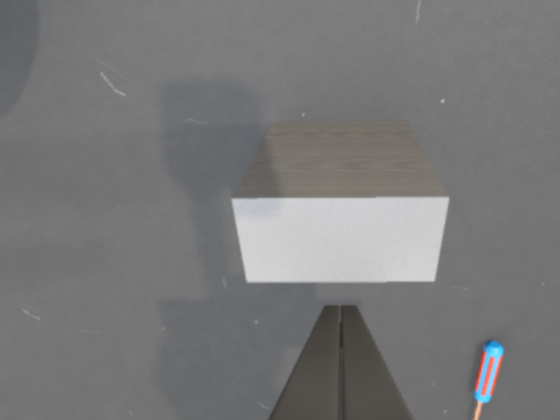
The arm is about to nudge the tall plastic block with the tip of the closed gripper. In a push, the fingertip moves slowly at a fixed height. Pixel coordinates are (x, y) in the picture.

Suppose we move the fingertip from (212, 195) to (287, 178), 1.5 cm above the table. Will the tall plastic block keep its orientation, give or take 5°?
Yes.
